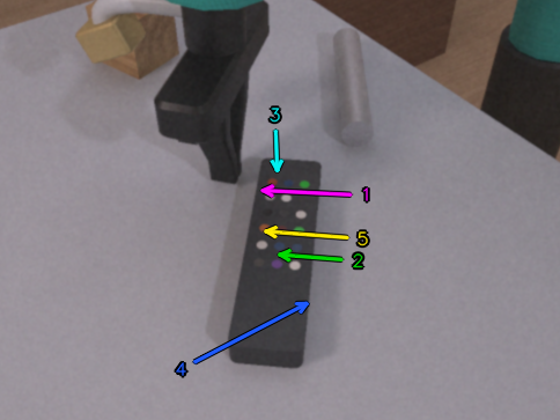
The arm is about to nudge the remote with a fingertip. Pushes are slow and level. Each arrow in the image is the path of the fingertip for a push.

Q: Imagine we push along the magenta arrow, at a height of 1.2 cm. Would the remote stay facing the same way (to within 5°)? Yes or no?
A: No
